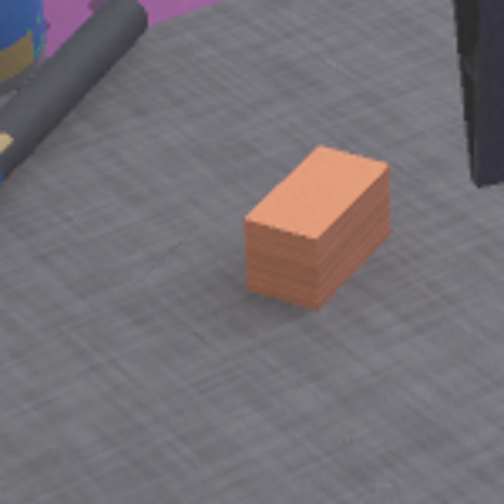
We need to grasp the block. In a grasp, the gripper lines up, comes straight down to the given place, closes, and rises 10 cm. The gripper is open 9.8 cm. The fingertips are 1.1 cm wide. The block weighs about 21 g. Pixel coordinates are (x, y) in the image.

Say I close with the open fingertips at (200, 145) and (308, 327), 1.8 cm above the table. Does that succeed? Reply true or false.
false
